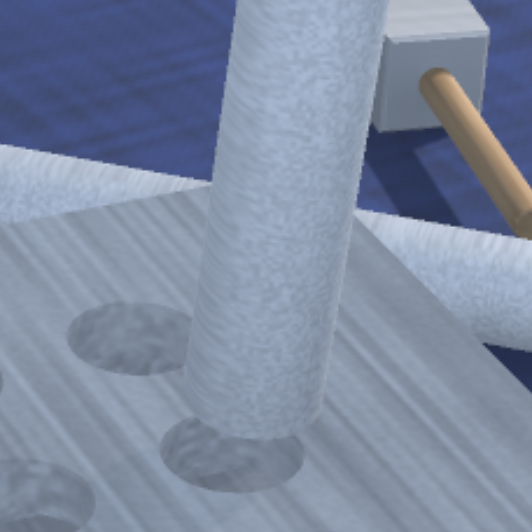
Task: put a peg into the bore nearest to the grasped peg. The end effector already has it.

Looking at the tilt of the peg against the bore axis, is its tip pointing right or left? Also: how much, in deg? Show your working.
Tip at [252, 395]
30 mm back along its center line: [302, 72]
If it were straight, that would be at [279, 51]
The difference has a component of 24.8 px right
At about 13.68 px/mm, that's 24.8 / 13.68 = 1.8 mm
Its top leans asin(1.8 / 30) = 3° that way, so its tip points left
Answer: Left, 3°
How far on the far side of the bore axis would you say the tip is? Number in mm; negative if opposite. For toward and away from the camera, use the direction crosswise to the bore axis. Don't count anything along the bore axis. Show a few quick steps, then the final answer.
Tip at [252, 395], bore at [232, 451]
Gap along the axis ≈ 4.8 mm
Pushed straight in, it lands at [248, 447]
Its miss has a component of 5.4 px away from the camera
Scale that way ≈ 7.19 px/mm
Offset = 5.4 / 7.19 = 0.8 mm
Answer: 0.8
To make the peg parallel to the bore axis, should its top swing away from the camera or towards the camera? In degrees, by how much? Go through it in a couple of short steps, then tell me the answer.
Tip at [252, 395]
30 mm back along its center line: [302, 72]
If it were straight, that would be at [279, 51]
The difference has a component of 17.0 px towards the camera
At about 6.3 px/mm, that's 17.0 / 6.3 = 2.7 mm
Its top leans asin(2.7 / 30) = 5° that way, so its tip points away from the camera
Answer: Away, 5°
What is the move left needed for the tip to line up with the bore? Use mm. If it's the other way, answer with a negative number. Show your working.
Tip at [252, 395], bore at [232, 451]
Gap along the axis ≈ 4.8 mm
Pushed straight in, it lands at [248, 447]
Its miss has a component of 15.7 px right
Scale that way ≈ 12.88 px/mm
Offset = 15.7 / 12.88 = 1.2 mm
Answer: 1.2
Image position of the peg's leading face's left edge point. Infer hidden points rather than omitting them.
[182, 386]
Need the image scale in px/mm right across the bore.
12.9
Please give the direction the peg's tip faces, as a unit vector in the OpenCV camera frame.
[-0.16, 0.84, 0.52]
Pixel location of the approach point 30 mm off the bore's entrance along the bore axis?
[257, 112]
